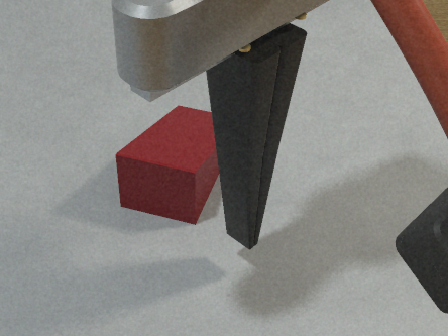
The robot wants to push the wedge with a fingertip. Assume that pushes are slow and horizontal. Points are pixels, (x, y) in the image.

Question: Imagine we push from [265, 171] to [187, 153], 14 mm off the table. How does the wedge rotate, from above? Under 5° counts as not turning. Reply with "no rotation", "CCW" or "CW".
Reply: CCW
